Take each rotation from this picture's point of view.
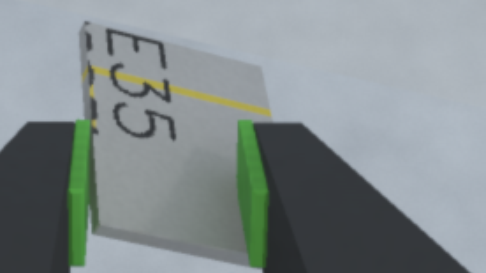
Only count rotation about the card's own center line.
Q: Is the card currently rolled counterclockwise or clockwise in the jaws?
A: Clockwise
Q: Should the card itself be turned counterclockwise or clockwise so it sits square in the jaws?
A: Counterclockwise
